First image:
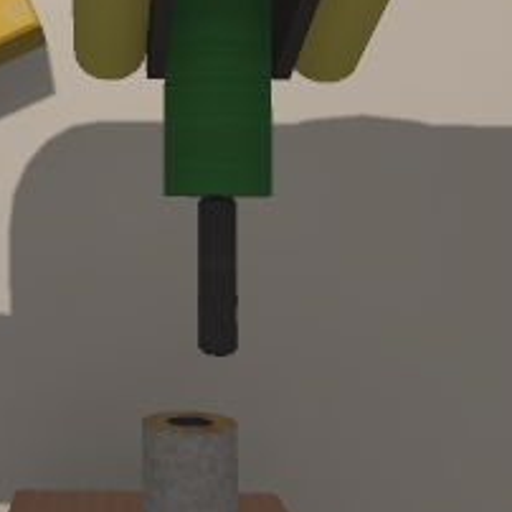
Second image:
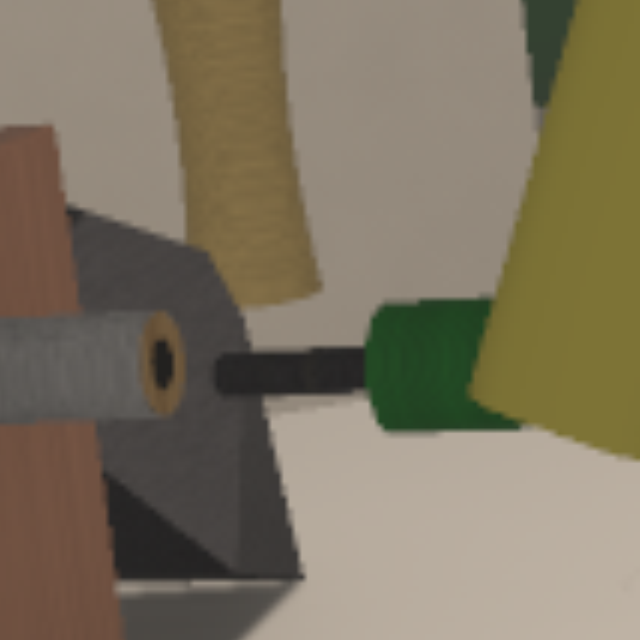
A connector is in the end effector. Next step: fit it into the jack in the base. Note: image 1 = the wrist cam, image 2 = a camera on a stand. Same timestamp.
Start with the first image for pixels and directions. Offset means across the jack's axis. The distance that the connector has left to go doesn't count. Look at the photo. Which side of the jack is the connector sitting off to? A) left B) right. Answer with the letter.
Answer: B
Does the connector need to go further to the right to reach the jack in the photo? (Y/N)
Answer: N
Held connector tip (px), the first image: [217, 353]
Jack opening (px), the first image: [189, 422]
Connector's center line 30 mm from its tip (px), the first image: [217, 22]
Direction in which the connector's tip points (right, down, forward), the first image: [-0.01, 0.99, -0.10]
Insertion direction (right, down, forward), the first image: [-0.01, 0.99, -0.10]
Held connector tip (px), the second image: [218, 375]
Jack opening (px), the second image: [161, 363]
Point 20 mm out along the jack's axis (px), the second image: [405, 352]
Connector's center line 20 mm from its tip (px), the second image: [466, 364]
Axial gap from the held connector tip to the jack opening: 5.8 mm
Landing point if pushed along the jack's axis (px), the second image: [148, 378]
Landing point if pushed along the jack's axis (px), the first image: [218, 420]
